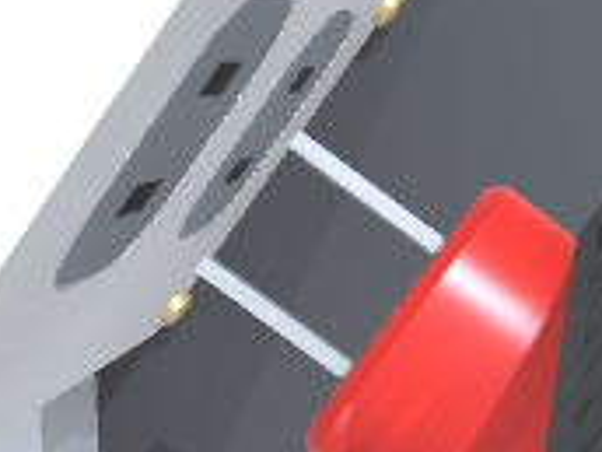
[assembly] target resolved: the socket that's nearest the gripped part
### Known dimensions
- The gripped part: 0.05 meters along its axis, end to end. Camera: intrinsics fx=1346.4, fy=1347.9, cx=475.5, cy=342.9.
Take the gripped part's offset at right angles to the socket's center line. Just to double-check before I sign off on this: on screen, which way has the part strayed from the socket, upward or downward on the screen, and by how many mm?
Downward, 0.8 mm
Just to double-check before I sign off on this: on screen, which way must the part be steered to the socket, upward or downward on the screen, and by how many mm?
Upward, 0.8 mm
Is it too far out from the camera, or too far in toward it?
Too far in toward the camera, 4.5 mm.
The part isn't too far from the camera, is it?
No, it isn't.
